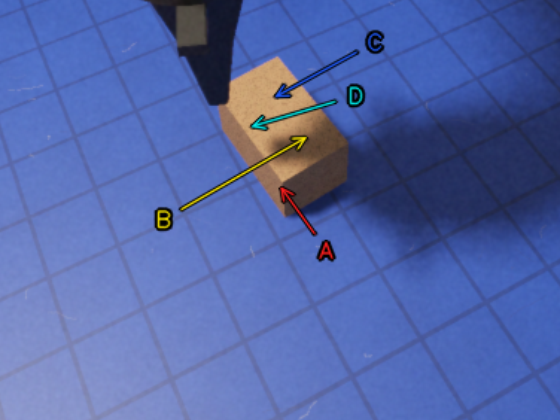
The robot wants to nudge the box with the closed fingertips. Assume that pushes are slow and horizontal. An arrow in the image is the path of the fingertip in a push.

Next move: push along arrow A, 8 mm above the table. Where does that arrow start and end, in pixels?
From [314, 233] to [281, 188]

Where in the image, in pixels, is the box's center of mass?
[281, 135]

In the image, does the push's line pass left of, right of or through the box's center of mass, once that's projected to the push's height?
Left of it

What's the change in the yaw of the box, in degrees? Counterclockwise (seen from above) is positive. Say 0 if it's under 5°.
-16
